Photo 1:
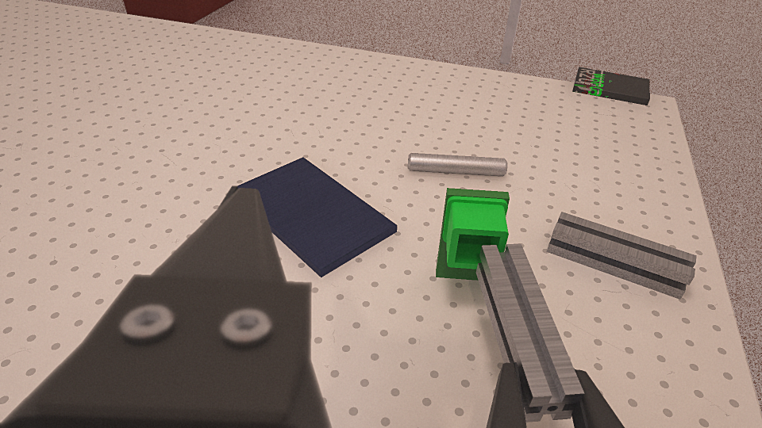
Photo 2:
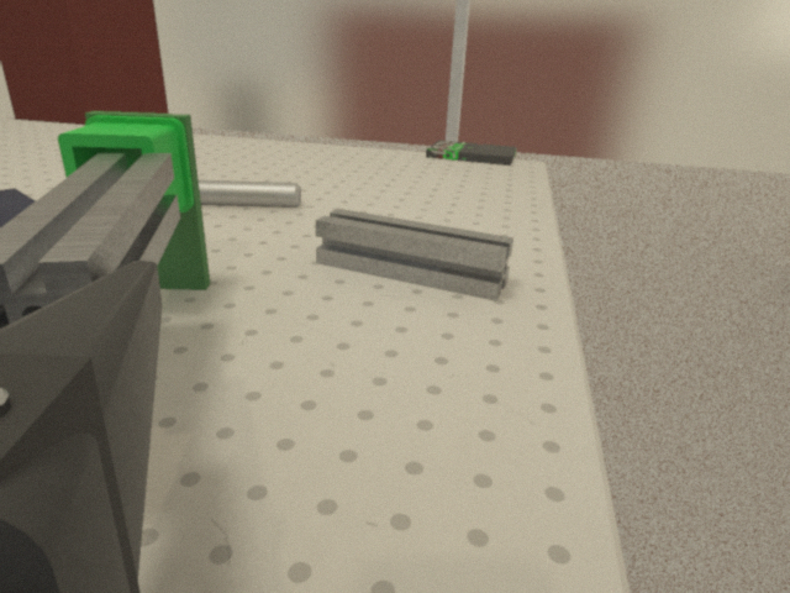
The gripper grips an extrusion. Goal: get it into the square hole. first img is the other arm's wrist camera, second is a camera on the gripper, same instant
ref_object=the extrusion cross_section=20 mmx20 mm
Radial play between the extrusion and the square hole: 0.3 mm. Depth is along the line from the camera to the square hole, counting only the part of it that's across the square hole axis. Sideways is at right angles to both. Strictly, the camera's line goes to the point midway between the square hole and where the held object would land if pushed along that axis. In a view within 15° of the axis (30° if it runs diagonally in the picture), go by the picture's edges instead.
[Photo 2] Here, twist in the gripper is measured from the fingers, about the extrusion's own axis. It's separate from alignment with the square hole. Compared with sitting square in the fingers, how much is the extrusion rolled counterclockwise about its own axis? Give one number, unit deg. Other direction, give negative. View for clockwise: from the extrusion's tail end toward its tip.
2.0

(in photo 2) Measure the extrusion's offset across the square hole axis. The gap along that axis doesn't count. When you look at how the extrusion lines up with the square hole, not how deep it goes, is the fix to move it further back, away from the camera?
Yes

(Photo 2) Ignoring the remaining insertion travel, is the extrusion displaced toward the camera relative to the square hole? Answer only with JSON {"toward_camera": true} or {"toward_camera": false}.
{"toward_camera": true}

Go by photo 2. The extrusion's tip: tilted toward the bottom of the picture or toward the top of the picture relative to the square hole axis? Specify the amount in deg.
5.8° up

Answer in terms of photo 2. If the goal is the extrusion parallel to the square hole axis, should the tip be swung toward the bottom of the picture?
yes

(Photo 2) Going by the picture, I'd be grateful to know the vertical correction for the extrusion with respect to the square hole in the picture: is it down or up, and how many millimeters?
Up, 5.4 mm

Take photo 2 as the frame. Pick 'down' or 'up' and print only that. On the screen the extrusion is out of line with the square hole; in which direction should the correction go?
up

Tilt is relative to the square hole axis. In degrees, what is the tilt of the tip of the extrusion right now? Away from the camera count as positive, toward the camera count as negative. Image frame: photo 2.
+7.7°

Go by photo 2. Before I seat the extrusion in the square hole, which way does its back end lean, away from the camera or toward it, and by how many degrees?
Toward the camera, by 7.7 degrees.

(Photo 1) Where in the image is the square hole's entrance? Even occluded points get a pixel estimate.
(476, 250)

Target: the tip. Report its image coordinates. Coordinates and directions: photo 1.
(498, 258)

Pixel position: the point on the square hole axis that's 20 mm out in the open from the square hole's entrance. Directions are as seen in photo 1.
(479, 278)

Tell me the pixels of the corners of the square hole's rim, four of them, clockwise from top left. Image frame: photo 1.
(459, 233), (500, 236), (493, 265), (454, 262)

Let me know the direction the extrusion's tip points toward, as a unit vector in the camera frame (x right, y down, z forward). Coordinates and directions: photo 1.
[-0.09, -0.66, 0.75]

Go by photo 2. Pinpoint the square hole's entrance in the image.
(112, 181)

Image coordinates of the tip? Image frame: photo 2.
(140, 186)

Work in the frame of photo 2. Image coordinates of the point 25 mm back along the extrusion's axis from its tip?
(119, 213)

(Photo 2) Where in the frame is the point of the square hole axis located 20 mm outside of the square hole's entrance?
(80, 198)

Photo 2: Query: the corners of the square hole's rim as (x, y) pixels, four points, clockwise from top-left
(71, 146), (141, 148), (151, 214), (85, 212)

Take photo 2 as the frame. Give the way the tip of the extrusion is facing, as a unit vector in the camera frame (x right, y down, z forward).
[-0.19, -0.45, 0.87]

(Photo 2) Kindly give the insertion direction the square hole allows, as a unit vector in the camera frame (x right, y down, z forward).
[-0.02, -0.43, 0.90]

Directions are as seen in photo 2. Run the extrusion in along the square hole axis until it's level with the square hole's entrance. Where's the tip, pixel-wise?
(147, 183)

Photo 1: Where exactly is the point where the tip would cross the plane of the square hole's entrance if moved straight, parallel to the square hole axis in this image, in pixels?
(497, 251)

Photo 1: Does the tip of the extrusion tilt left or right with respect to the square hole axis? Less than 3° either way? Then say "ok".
left

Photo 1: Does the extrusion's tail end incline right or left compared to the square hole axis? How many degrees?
9.0° right
